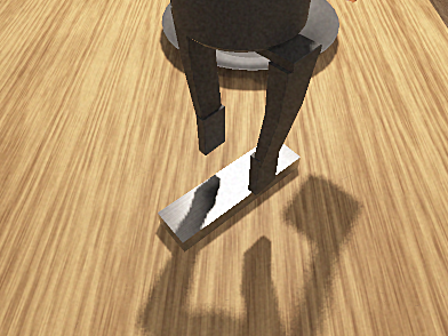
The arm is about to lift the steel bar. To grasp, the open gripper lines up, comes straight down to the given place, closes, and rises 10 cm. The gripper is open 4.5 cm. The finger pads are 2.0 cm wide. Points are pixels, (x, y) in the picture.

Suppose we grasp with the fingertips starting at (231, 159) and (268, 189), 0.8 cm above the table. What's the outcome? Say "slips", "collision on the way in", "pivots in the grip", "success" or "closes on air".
success
